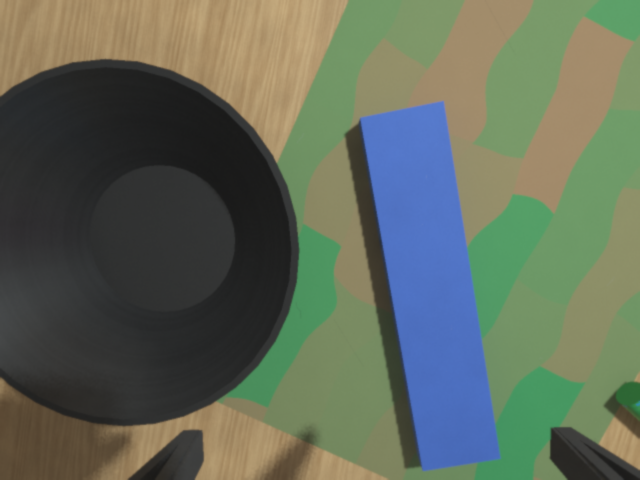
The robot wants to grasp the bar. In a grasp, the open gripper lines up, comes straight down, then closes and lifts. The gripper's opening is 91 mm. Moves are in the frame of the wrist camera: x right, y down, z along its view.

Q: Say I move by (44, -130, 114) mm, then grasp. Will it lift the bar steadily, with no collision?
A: No.
